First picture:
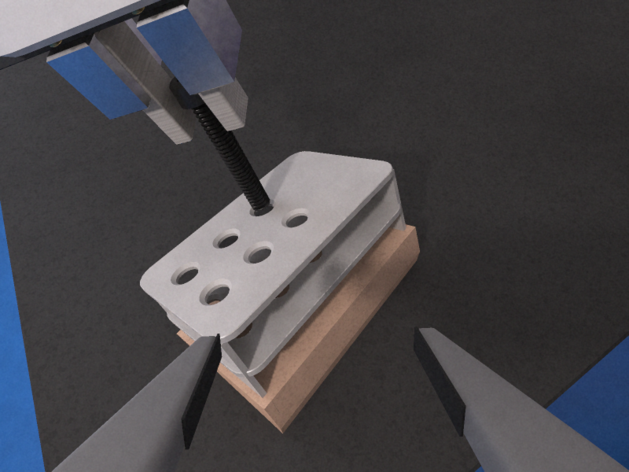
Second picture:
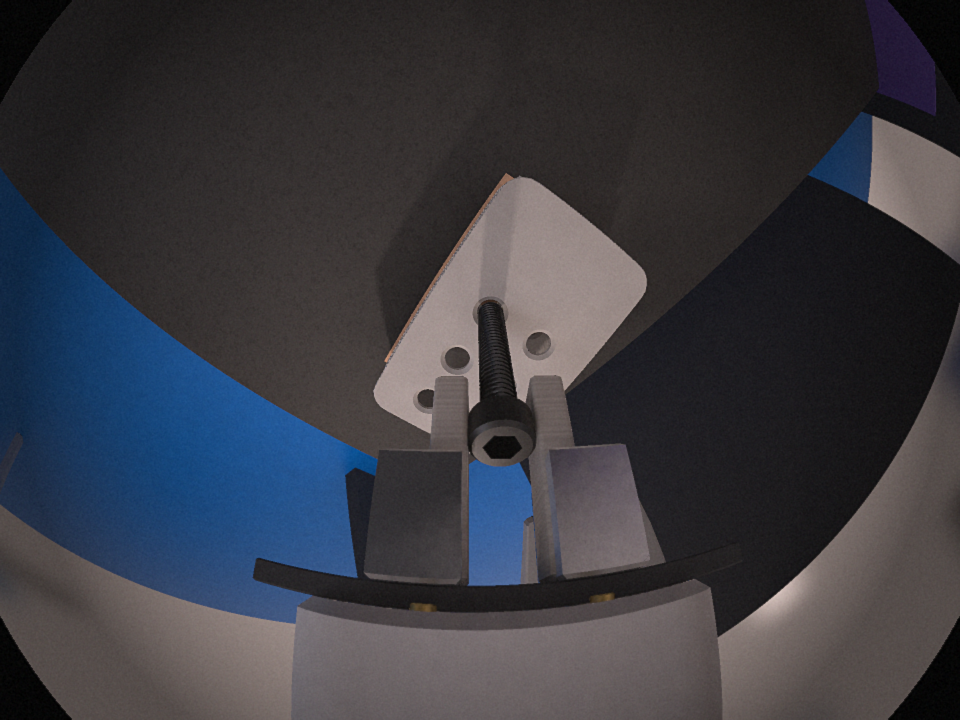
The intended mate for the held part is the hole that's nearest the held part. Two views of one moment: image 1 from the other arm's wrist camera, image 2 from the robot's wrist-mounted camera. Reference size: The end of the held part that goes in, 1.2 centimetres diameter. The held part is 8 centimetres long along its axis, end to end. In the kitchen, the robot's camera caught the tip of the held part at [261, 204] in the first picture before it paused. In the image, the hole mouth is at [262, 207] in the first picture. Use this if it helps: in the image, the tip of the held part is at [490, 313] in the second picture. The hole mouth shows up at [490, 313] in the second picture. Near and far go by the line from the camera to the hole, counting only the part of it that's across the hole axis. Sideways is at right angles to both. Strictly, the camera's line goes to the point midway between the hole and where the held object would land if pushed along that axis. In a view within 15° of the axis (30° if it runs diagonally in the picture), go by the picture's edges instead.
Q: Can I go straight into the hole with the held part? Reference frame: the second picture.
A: No. Tilt the held part's tail end 8° nearer to the camera, pivoting on its tip. Move the held part 1 mm further from the camera. Then slide it straight in.
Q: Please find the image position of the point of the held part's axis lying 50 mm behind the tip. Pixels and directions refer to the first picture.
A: [219, 133]
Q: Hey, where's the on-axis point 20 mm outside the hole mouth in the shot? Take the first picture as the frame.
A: [248, 179]
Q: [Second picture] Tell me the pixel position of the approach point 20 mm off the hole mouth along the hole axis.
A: [492, 328]
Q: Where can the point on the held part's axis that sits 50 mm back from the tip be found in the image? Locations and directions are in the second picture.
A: [496, 379]
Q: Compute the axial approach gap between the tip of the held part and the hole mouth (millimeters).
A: 2 mm
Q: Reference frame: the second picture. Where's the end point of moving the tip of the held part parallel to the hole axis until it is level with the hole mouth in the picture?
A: [490, 311]
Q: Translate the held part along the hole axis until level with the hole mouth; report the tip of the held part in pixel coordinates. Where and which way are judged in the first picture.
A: [262, 206]
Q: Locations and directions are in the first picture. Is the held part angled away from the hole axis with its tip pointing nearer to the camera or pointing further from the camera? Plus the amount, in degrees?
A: Further, 7°
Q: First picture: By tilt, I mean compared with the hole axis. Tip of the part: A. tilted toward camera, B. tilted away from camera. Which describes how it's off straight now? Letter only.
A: B
